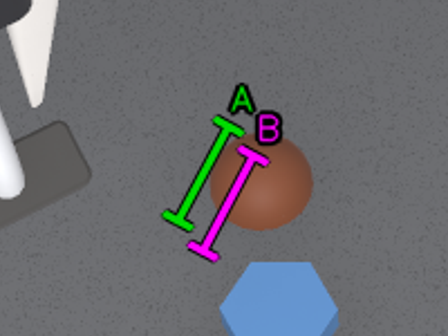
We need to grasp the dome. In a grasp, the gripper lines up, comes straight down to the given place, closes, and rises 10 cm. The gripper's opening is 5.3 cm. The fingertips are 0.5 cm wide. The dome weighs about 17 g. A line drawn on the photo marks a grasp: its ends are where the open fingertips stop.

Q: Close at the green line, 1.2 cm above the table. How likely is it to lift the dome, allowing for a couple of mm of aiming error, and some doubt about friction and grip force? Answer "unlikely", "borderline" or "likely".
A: unlikely
